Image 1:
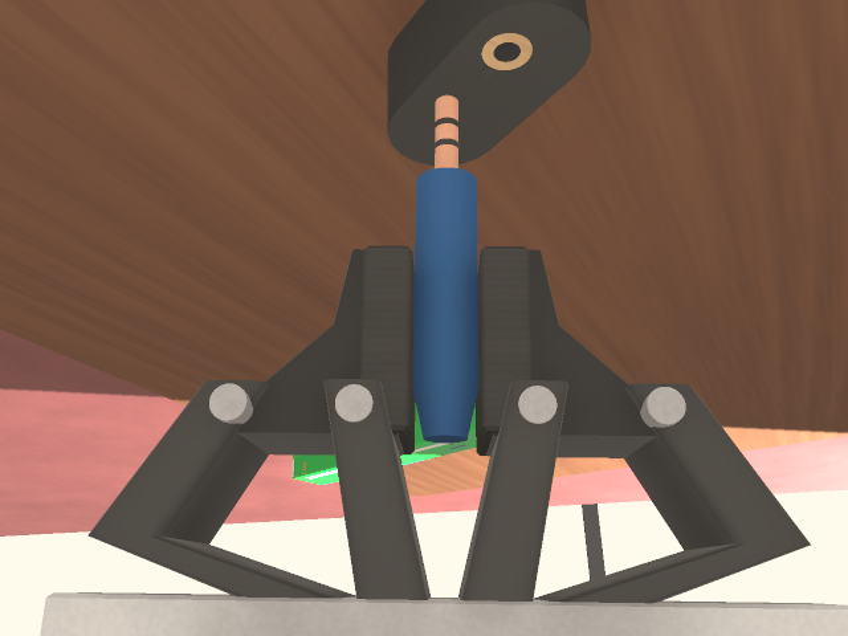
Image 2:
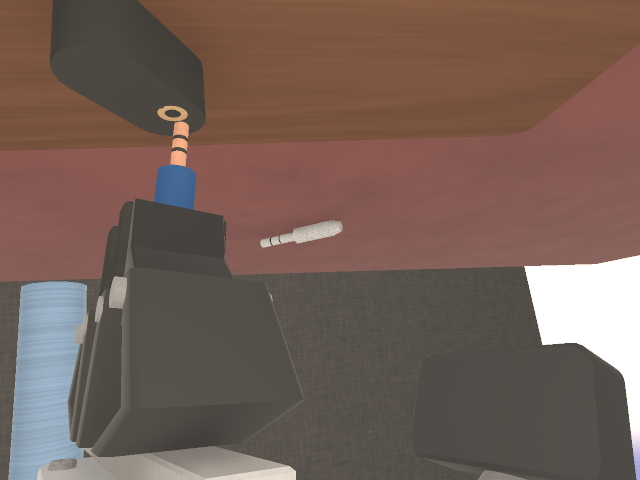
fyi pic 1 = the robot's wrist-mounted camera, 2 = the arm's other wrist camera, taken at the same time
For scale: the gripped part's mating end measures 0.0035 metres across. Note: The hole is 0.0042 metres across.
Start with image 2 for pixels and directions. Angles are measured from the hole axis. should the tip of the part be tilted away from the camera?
no
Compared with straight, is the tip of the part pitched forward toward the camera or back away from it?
The tip is pitched back away from the camera.
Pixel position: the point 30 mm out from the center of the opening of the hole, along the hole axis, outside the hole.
(176, 218)
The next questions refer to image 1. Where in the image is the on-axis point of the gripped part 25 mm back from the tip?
(446, 252)
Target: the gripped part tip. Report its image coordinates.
(447, 99)
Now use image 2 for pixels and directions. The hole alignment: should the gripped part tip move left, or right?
left
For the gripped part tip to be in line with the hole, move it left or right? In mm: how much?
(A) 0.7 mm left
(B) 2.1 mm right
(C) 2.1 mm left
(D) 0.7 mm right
C
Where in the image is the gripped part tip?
(181, 124)
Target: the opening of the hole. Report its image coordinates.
(172, 113)
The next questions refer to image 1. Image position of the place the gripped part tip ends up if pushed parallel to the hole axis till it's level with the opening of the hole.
(445, 57)
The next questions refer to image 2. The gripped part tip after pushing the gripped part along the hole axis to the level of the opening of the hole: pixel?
(180, 94)
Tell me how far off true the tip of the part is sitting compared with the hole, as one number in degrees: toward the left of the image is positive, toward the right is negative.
-6°
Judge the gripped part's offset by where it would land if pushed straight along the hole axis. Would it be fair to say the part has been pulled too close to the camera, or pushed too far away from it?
pulled
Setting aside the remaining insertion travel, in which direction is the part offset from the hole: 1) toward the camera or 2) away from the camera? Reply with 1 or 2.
1
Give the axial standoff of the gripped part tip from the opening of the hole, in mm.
8.4
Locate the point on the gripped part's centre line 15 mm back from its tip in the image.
(176, 177)
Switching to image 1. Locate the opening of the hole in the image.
(507, 52)
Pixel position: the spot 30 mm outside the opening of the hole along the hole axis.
(521, 216)
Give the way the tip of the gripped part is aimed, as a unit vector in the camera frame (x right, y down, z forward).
[0.01, -0.95, 0.32]
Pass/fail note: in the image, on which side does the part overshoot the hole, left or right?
Left
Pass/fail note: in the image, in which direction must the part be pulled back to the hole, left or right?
Right
